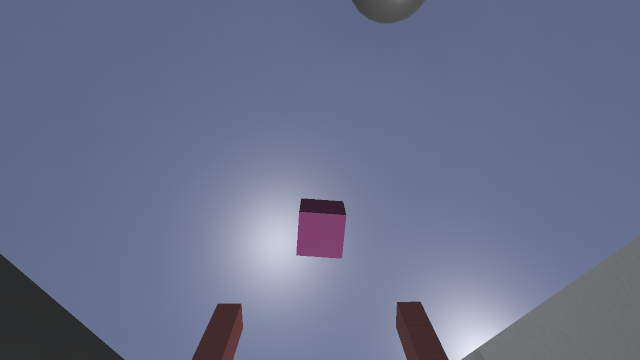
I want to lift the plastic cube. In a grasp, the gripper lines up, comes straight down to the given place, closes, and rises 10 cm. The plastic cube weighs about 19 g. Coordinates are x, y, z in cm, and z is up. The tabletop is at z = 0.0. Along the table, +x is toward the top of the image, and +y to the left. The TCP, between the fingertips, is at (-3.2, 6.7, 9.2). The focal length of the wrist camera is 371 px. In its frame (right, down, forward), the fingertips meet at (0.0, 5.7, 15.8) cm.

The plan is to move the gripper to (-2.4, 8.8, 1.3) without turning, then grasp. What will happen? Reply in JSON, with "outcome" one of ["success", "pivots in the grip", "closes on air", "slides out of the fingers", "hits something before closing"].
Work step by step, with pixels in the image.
Open fingertips: (233, 229) and (337, 228)
Their height above the table: 1.3 cm
Way in: a finger hits the plastic cube at (341, 230).
Answer: {"outcome": "hits something before closing"}

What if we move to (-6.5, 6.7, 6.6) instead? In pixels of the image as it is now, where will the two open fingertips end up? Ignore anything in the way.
(256, 342) and (382, 340)
